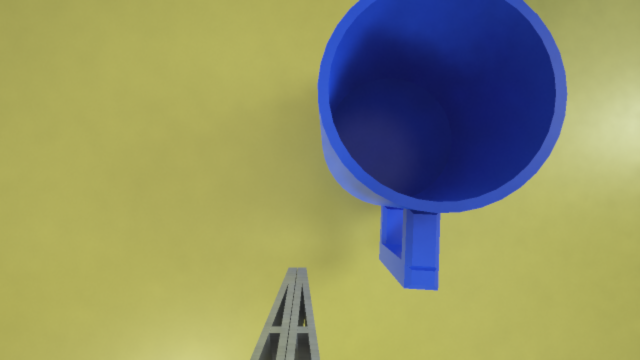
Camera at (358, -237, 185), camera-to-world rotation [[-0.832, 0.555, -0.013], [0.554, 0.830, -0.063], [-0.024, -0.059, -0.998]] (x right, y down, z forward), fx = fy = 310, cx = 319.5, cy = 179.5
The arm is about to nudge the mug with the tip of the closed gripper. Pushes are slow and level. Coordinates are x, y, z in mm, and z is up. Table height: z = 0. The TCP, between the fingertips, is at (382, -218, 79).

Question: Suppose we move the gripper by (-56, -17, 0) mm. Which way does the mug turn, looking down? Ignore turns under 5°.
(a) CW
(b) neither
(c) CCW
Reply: b

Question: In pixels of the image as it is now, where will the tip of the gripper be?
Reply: (405, 149)

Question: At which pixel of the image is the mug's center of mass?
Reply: (402, 137)

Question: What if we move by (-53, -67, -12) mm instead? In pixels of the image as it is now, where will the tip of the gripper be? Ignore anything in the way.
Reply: (318, 53)

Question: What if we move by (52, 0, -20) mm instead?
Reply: (193, 343)
